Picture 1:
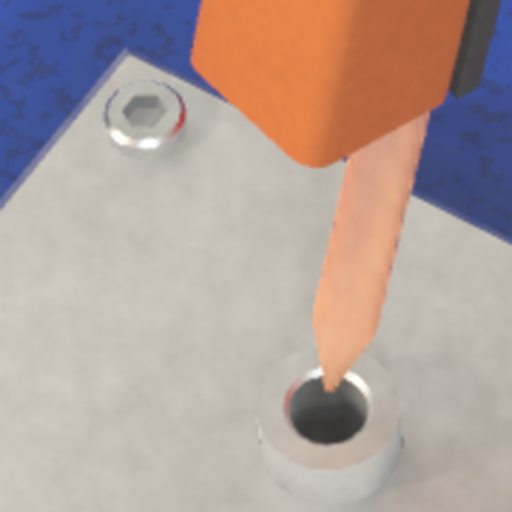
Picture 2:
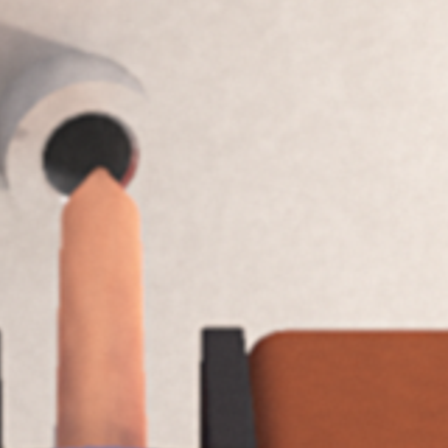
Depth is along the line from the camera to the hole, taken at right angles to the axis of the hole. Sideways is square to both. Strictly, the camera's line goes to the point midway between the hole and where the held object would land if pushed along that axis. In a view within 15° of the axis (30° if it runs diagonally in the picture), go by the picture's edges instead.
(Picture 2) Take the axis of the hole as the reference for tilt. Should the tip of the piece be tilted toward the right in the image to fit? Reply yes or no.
no
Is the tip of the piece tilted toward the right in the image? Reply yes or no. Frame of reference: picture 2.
yes
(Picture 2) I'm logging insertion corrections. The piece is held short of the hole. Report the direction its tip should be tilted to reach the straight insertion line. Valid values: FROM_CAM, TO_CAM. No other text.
TO_CAM
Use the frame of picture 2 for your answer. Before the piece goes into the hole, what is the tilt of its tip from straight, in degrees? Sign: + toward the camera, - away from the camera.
-8°
